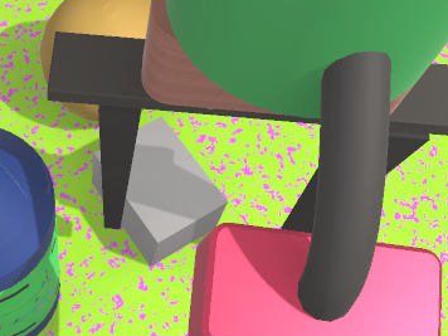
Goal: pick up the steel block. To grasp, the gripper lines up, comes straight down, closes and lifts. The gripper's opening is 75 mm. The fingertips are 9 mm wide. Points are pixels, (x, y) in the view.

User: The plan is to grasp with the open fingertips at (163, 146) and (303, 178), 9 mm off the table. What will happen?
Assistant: A finger hits the steel block on the way in.
